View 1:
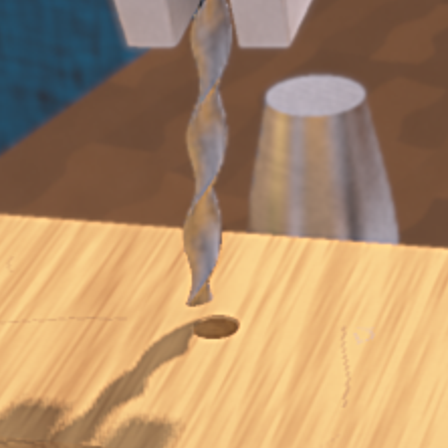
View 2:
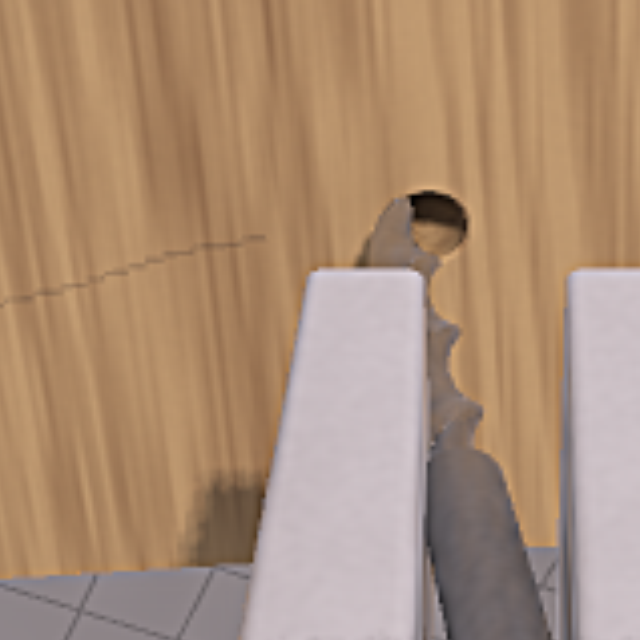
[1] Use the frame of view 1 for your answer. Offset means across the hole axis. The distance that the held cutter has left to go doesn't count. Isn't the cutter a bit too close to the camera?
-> No
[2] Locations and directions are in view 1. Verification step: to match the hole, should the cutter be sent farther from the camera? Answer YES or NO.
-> NO
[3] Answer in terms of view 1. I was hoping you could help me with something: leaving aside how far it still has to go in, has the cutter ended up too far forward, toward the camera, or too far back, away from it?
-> back
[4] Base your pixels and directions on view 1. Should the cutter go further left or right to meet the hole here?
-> right
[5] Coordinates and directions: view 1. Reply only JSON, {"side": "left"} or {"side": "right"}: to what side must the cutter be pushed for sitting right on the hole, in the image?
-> {"side": "right"}
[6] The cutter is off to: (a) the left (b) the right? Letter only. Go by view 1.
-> a
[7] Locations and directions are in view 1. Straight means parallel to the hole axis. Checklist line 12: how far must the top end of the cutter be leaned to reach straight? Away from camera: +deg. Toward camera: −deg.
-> -8°
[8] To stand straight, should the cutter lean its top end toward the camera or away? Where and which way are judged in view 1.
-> toward
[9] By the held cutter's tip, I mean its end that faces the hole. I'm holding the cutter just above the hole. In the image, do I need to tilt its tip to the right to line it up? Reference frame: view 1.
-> Yes
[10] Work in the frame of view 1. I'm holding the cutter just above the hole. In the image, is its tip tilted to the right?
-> No
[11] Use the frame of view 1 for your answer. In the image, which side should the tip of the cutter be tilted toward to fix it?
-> Right
